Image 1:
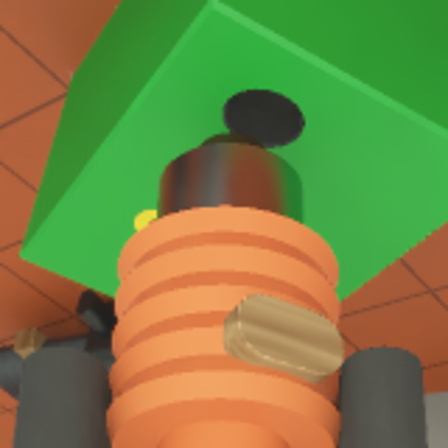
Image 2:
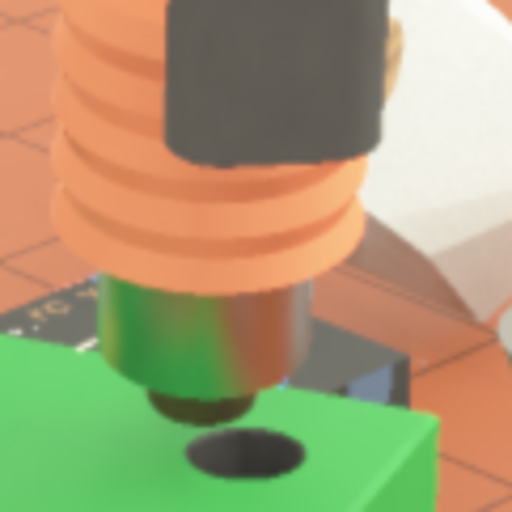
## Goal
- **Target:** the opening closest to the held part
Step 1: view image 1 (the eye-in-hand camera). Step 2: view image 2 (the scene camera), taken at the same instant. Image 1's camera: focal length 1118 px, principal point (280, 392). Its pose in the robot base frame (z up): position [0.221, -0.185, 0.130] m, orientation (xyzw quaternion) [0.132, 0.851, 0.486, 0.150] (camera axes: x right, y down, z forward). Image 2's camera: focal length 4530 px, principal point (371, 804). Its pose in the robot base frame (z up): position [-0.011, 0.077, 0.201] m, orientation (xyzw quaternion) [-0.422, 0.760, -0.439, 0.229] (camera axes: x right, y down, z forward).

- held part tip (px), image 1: (231, 157)
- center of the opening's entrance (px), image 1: (263, 119)
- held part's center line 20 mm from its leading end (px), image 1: (228, 294)
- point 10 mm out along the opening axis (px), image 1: (251, 184)
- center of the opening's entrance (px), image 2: (245, 453)
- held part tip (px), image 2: (201, 398)
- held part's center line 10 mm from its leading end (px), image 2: (205, 292)
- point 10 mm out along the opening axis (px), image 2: (246, 341)
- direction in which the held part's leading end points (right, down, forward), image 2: [-0.05, 0.79, 0.61]
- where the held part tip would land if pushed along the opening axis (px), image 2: (201, 437)
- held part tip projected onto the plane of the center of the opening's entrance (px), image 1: (236, 134)

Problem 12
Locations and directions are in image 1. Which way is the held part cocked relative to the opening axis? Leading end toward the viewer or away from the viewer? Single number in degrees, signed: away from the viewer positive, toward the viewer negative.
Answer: 1

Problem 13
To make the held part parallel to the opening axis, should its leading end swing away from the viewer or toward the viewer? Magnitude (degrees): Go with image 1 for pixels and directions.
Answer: toward, 1 deg

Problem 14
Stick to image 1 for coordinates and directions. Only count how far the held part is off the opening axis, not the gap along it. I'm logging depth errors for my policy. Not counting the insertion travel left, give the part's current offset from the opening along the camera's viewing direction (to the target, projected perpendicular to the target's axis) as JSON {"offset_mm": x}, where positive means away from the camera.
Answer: {"offset_mm": 3.6}

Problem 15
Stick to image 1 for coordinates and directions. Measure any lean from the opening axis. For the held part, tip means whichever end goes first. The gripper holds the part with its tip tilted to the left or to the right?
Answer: The tip is tilted to the left.

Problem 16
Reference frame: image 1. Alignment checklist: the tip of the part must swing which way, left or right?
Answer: right

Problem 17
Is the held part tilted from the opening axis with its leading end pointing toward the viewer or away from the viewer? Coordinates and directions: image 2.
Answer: away
